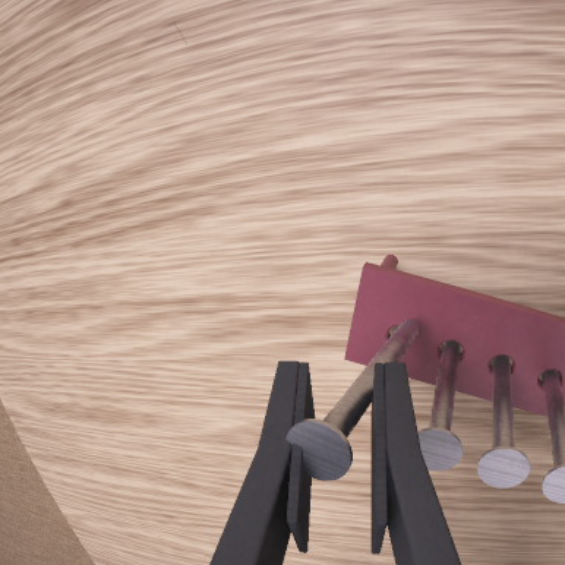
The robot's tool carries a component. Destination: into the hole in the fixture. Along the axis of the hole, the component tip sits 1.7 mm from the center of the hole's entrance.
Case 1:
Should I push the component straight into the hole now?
Not yet. Tilt the component's rear end 8° right and 4° away from the camera, pivoting on its tip. Move the component 3.3 mm left and 8.8 mm away from the camera. Then push it straight in.
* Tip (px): (416, 319)
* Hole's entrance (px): (399, 337)
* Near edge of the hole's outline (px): (402, 327)
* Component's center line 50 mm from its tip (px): (361, 393)
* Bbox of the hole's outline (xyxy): [387, 326, 411, 348]
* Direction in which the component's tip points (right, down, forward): [0.35, -0.36, 0.87]
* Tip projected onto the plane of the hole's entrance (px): (416, 317)
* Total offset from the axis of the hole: 9.4 mm
